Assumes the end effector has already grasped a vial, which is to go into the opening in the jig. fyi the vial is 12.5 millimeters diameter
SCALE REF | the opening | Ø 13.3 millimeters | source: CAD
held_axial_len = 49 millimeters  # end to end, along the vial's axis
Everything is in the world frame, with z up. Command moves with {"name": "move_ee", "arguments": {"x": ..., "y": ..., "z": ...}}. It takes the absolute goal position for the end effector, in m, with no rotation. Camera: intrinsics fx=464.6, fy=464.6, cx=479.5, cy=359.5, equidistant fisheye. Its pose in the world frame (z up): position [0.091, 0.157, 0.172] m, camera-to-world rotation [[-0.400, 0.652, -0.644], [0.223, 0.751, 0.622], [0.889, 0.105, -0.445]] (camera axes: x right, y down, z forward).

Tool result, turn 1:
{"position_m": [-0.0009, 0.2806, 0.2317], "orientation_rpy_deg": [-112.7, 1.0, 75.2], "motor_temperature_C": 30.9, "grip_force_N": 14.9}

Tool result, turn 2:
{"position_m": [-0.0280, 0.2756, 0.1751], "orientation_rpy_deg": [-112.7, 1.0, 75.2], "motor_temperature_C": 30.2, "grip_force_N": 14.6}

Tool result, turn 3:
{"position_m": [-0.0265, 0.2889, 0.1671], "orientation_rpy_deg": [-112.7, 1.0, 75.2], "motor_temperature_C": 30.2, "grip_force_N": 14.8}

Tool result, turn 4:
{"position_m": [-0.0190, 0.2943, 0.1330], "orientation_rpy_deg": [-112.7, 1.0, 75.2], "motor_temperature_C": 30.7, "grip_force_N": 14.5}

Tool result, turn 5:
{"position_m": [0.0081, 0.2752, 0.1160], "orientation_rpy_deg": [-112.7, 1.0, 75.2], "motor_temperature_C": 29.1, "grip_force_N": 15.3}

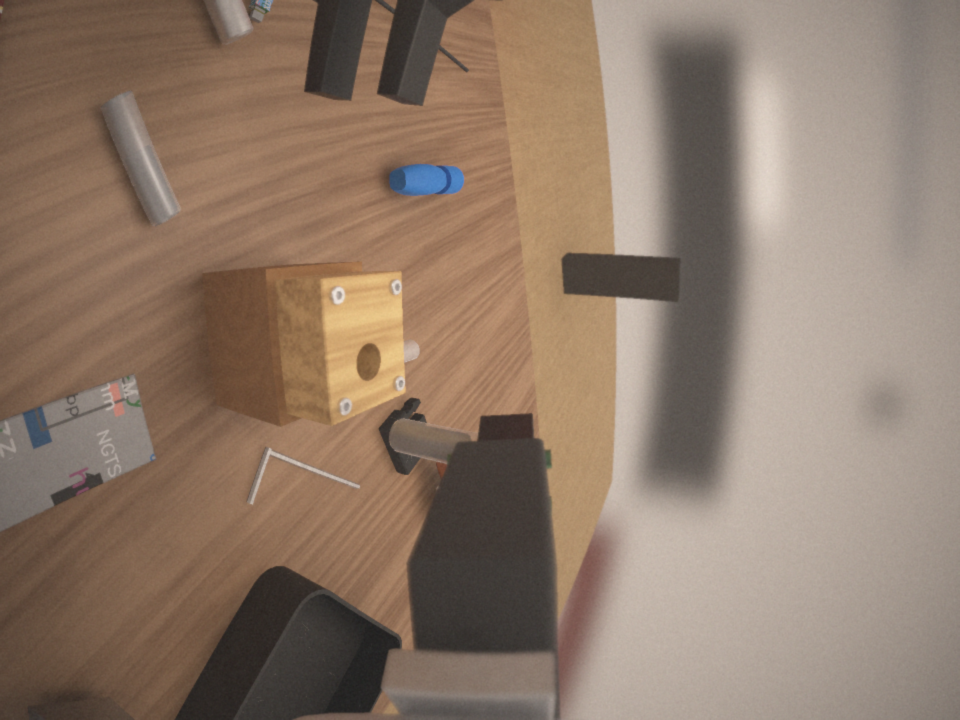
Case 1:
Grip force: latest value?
15.3 N

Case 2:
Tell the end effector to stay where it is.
{"name": "move_ee", "arguments": {"x": 0.0081, "y": 0.2752, "z": 0.1160}}

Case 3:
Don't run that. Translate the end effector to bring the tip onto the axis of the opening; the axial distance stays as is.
{"name": "move_ee", "arguments": {"x": 0.0006, "y": 0.2468, "z": 0.1160}}
